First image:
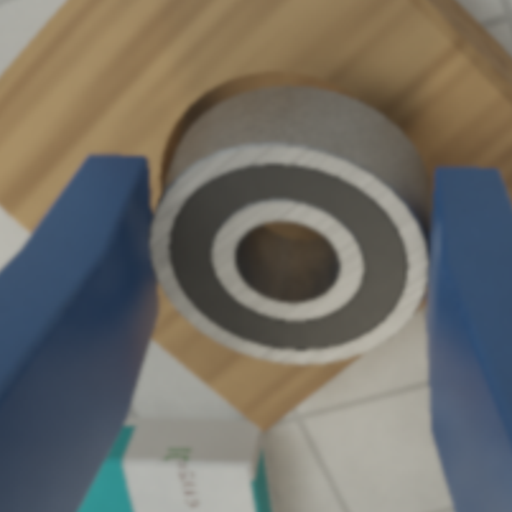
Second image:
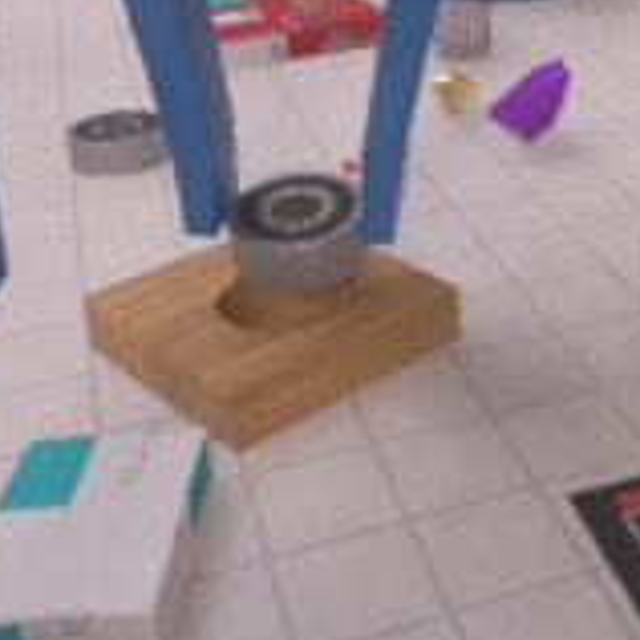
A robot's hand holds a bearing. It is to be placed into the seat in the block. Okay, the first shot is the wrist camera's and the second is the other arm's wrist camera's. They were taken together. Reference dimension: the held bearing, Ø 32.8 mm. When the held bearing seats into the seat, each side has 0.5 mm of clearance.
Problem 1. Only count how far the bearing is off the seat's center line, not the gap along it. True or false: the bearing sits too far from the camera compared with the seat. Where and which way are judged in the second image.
True
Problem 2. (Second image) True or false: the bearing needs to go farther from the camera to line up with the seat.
False
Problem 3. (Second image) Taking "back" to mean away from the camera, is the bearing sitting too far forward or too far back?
too far back
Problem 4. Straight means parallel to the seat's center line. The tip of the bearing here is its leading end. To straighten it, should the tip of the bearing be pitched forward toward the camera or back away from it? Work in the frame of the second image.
The tip should be pitched forward toward the camera.
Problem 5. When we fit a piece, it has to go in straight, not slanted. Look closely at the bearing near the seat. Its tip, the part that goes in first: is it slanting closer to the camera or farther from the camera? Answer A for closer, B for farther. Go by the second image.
B
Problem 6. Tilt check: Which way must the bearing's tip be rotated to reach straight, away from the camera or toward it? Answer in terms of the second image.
The tip must be rotated 10° toward the camera.
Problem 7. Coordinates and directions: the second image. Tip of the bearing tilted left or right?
Right
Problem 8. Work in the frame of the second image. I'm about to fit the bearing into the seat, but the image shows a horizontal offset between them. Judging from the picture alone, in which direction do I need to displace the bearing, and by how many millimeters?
Left, 4 mm.
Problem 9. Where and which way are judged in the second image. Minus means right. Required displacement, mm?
4 mm
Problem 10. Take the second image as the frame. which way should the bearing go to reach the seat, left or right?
left
